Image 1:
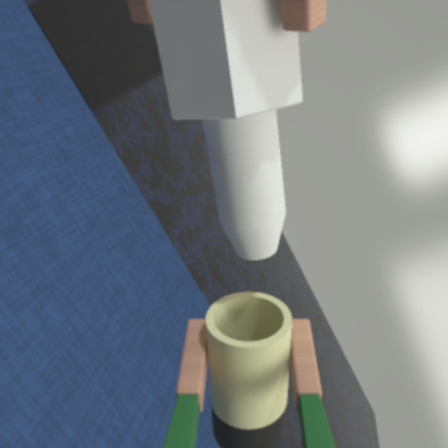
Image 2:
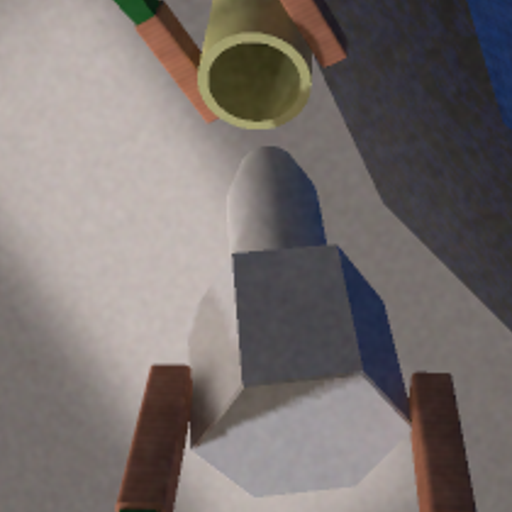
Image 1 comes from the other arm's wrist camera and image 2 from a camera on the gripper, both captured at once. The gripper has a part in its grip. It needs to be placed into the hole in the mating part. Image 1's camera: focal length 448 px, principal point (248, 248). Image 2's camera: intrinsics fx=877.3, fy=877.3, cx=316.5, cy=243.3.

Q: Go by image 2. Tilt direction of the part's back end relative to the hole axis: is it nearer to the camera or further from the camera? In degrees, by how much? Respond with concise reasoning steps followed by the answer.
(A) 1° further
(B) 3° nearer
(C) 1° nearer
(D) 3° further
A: If it were straight, the part would be seen about 39° from end-on
It's seen about 38° from end-on
Its back end leans 39 - 38 = 1° nearer to the camera, so its tip points further from the camera
Answer: C

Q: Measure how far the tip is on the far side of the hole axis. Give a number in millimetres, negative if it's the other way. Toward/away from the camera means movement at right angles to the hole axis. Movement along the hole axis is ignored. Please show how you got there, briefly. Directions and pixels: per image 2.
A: Image 2: tip at (267, 168), hole at (254, 83)
Image 1: tip at (257, 250), hole at (248, 317)
Let g be the gap along the axis, d the offset away from image 2's camera, and s the offset to the right in image 2
s ≈ 5.0 mm
In image 2 it looks 18.7 mm out along the axis: 0.55 g + 0.83 d - 0.02 s = 18.7
In image 1 it looks 21.0 mm out along the axis: 0.77 g + 0.51 d + 0.38 s = 21.0
Solving: g = 17.5 mm, d = 11.1 mm
Answer: +11.1

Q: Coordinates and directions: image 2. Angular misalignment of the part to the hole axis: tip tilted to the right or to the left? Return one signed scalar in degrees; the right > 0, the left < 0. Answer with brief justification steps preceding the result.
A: Tip at (267, 168)
50 mm back along its center line: (289, 329)
If it were straight, that would be at (253, 333)
The difference has a component of 35.6 px to the right
At about 5.27 px/mm, that's 35.6 / 5.27 = 6.8 mm
Its back end leans asin(6.8 / 50) = 8° that way, so its tip points to the left
Answer: -8

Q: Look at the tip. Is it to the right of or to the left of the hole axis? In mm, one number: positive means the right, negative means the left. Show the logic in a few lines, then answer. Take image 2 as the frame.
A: Tip at (267, 168), hole at (254, 83)
Gap along the axis ≈ 17.4 mm
Pushed straight in, it lands at (271, 123)
Its miss has a component of 20.8 px to the right
Scale that way ≈ 4.16 px/mm
Offset = 20.8 / 4.16 = 5.0 mm
Answer: +5.0

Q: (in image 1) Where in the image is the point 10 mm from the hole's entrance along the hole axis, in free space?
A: (248, 291)

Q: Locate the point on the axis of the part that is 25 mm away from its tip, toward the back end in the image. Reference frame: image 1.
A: (247, 174)

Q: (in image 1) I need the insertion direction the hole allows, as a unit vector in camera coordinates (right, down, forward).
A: [0.00, 0.86, 0.51]

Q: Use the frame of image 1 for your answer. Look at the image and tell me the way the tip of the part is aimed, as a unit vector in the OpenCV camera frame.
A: [0.12, 0.88, 0.45]

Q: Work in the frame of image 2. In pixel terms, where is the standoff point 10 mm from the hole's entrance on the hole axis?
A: (251, 107)

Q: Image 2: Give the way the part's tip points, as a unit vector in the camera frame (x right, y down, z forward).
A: [-0.12, -0.68, 0.73]

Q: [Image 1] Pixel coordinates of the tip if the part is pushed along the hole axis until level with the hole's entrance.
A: (256, 294)

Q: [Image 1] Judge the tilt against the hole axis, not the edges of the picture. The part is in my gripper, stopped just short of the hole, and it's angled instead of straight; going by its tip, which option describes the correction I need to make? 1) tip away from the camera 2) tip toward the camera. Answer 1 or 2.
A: 1

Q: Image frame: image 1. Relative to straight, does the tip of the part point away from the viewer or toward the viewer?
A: toward
